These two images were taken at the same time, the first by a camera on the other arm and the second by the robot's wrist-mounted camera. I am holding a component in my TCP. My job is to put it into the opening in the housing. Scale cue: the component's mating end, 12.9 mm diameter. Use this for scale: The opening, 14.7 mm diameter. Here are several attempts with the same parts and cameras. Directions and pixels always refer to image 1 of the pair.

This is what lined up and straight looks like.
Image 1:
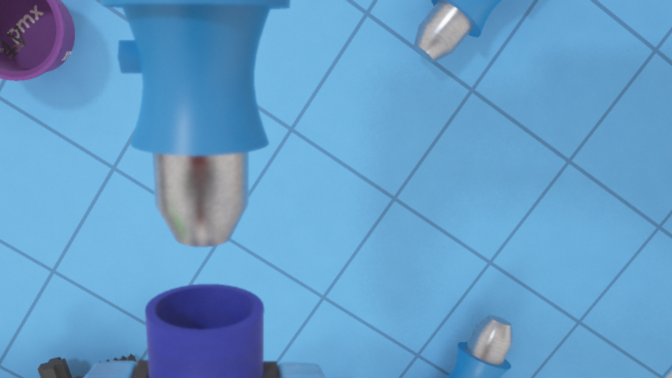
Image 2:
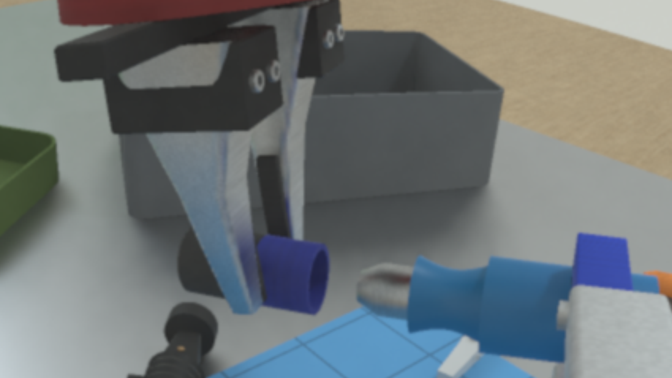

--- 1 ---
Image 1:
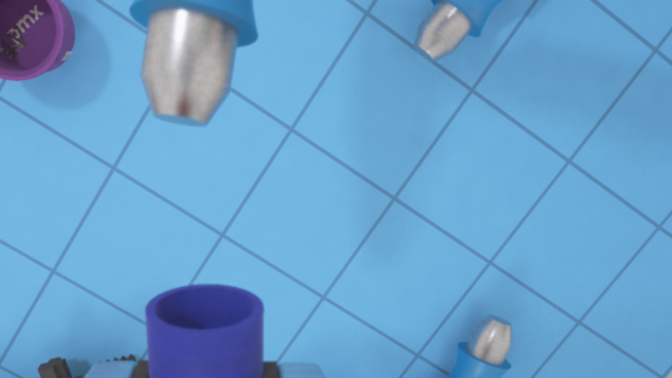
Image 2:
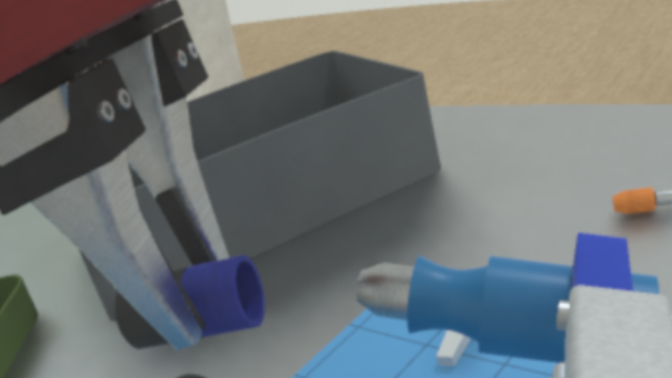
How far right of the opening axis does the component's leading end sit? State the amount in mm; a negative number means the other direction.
-2.7

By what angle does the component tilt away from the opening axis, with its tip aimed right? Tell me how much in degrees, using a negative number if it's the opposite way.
-11

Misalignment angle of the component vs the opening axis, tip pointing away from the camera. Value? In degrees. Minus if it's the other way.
-17

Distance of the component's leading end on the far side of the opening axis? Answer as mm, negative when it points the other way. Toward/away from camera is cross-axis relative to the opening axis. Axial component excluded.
7.0

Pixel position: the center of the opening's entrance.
(204, 306)

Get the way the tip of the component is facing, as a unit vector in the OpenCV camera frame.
[-0.16, 0.99, 0.04]
